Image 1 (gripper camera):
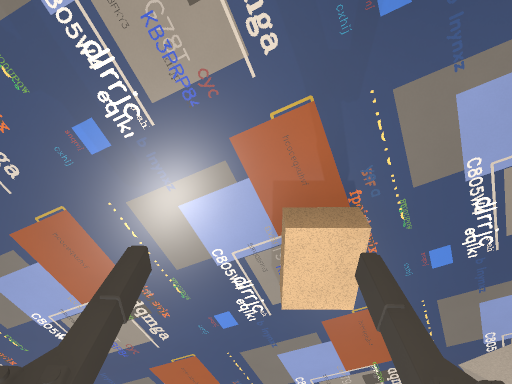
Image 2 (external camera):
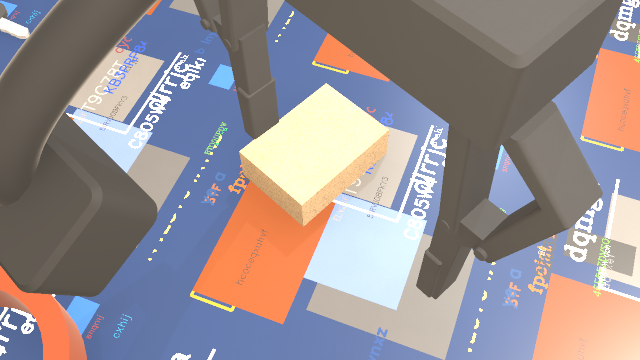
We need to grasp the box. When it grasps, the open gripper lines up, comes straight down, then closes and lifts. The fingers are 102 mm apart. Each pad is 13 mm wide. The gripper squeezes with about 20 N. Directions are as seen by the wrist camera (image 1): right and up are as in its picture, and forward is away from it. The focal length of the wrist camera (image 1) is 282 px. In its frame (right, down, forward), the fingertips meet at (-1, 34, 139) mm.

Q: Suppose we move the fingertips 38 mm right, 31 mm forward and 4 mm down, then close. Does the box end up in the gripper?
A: Yes.

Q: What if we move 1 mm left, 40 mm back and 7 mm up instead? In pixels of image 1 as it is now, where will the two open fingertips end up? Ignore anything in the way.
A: (106, 263) and (396, 272)

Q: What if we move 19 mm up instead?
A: (150, 219) and (357, 225)

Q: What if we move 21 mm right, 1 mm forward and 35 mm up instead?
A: (192, 187) and (398, 193)

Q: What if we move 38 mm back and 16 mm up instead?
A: (110, 238) and (394, 246)
